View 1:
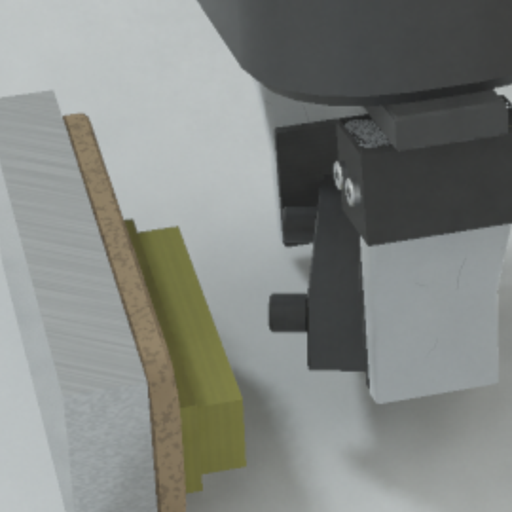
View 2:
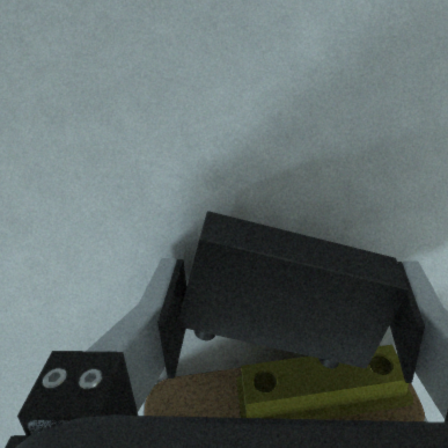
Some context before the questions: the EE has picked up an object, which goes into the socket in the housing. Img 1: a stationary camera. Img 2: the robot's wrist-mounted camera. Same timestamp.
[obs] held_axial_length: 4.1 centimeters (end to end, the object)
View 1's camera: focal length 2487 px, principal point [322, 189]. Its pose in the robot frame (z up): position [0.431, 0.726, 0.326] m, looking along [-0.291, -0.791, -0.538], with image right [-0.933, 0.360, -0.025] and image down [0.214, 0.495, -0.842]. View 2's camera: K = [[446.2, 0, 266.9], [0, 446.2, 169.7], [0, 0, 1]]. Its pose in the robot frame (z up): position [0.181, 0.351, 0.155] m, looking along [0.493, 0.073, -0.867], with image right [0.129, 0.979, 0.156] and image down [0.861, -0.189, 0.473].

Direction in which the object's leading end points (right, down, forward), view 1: [-1.00, 0.00, 0.05]
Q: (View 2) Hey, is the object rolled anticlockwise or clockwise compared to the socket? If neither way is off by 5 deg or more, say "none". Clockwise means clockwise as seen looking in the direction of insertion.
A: Clockwise
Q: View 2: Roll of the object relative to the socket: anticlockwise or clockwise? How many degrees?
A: Clockwise, 11 deg
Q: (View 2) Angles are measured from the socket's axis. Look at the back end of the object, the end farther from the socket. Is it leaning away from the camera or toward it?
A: Away
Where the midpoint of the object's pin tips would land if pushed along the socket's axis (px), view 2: [267, 380]
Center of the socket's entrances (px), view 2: [323, 372]
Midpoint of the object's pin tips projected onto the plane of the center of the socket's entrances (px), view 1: [189, 281]
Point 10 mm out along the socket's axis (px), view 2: [325, 353]
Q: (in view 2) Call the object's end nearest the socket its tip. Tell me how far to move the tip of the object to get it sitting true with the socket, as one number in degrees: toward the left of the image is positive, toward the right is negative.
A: -16°
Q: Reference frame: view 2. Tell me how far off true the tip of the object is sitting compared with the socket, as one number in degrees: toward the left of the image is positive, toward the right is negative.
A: 16°
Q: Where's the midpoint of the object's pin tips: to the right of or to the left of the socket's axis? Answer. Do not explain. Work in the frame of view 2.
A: Left
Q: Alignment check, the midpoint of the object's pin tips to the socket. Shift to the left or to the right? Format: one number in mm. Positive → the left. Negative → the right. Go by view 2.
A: -19.5
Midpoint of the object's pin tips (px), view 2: [267, 346]
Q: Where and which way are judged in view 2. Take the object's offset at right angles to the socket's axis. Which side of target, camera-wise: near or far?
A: Near.
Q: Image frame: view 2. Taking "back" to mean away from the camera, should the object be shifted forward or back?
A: back
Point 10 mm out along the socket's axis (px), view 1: [263, 332]
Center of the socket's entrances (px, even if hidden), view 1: [211, 341]
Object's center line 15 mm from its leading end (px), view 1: [354, 267]
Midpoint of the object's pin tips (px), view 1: [276, 267]
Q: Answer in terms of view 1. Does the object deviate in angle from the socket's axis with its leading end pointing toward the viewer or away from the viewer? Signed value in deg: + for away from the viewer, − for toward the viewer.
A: 13
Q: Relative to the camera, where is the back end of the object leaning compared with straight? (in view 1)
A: Toward the camera
